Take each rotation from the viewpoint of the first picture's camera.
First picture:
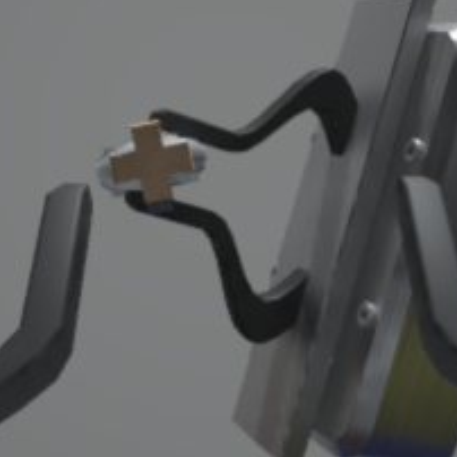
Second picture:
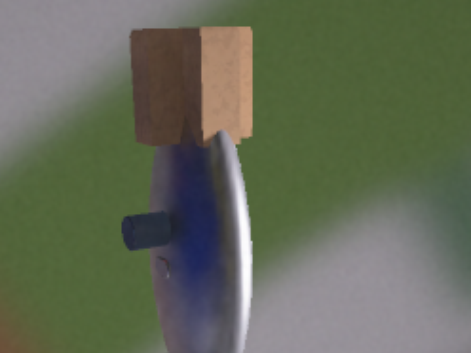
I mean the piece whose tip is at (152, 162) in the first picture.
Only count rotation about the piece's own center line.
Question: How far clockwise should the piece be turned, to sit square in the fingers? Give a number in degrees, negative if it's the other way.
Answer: +28
